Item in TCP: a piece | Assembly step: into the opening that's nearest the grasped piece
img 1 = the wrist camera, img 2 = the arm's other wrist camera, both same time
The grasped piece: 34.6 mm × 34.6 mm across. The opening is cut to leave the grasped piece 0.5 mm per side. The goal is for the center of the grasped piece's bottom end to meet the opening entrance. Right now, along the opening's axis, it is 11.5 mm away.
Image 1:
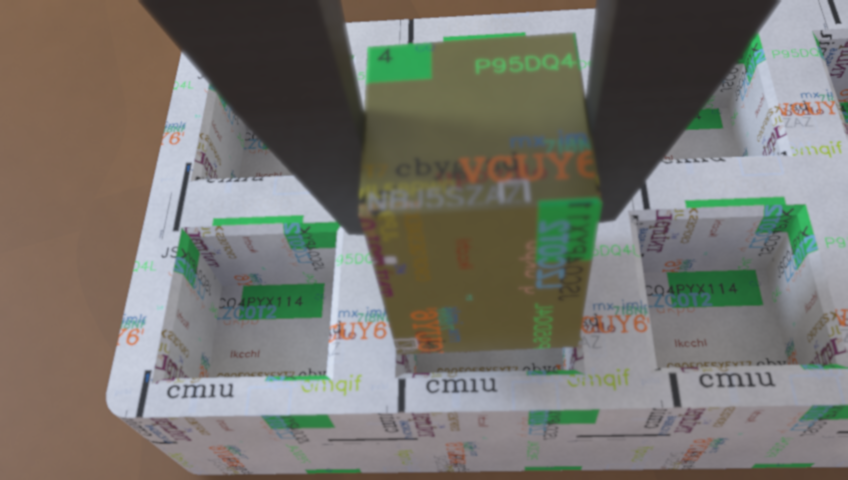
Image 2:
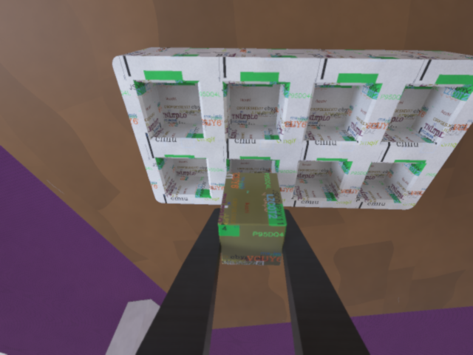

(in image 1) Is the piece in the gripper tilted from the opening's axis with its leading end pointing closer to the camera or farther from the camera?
closer
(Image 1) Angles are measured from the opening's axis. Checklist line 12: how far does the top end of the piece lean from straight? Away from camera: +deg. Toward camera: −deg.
2.4°
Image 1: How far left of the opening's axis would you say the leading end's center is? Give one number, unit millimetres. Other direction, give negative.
0.6
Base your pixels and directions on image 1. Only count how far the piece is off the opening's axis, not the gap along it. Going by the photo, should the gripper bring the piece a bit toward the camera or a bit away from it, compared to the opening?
A bit away from the camera, 1.9 mm.
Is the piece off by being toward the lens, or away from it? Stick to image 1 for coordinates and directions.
Toward the lens, 1.9 mm.
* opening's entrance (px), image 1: (486, 291)
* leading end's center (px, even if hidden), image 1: (482, 274)
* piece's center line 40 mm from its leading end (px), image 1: (476, 149)
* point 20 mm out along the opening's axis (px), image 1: (484, 245)
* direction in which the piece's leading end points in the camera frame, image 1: [0.09, 0.54, 0.83]
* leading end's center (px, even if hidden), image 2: (251, 192)
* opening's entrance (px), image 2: (251, 180)
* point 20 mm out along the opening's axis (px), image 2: (252, 197)
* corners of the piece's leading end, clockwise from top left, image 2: (227, 172), (275, 173), (272, 209), (229, 208)
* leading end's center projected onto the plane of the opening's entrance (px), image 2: (251, 182)
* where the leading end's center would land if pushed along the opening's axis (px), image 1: (484, 299)
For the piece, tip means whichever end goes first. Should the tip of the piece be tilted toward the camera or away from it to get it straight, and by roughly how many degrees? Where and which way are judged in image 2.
Toward the camera, 2.4°
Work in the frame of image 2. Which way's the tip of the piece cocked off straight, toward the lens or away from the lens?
Away
